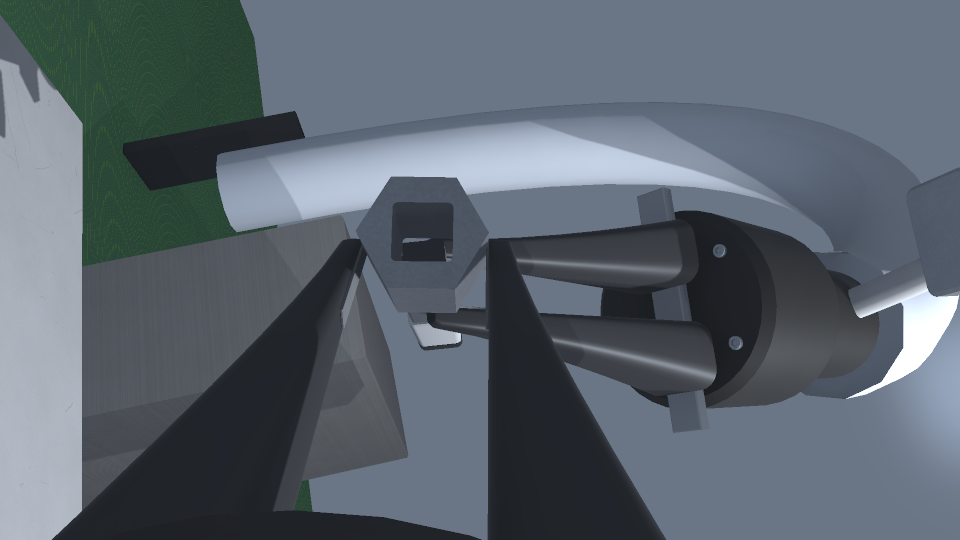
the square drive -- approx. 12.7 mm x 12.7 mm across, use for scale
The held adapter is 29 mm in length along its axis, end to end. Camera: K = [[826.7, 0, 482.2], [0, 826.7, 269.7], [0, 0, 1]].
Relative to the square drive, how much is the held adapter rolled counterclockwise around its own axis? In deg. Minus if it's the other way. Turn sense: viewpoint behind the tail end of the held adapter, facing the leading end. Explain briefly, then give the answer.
Across its leading end, its midline runs from [374, 263] to [482, 264]
Matched to the square drive, that would run from [374, 269] to [481, 258]
So it's rolled about 6° clockwise
So: -6
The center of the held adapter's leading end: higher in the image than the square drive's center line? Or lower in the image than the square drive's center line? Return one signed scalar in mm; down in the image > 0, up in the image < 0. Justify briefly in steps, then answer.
Leading end at [428, 263], square drive at [420, 265]
Gap along the axis ≈ 0.4 mm
Pushed straight on, it lands at [428, 264]
Its miss has a component of 1.6 px up in the image
Scale that way ≈ 3.91 px/mm
Offset = 1.6 / 3.91 = 0.4 mm
So: -0.4
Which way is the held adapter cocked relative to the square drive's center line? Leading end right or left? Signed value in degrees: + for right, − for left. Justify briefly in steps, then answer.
Leading end at [428, 263]
20 mm back along its center line: [424, 242]
If it were straight, that would be at [422, 243]
The difference has a component of 1.6 px right
At about 4.45 px/mm, that's 1.6 / 4.45 = 0.4 mm
Its tail end leans asin(0.4 / 20) = 1° that way, so its leading end points left
So: -1
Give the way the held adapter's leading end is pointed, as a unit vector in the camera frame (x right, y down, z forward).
[-0.02, 0.23, 0.97]
